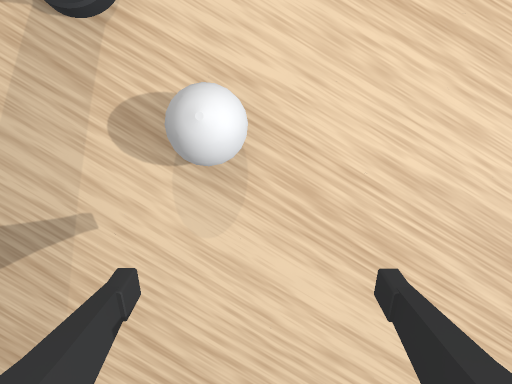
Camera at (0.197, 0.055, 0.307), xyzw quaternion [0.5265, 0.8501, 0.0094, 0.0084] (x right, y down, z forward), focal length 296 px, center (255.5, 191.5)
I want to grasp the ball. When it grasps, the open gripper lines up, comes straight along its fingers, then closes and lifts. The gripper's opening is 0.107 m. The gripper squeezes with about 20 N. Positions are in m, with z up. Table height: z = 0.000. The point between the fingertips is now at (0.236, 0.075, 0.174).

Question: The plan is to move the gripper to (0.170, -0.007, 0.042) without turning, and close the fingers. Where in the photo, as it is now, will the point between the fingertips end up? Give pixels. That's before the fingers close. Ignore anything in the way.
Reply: (207, 126)

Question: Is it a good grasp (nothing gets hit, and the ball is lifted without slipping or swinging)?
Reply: Yes.
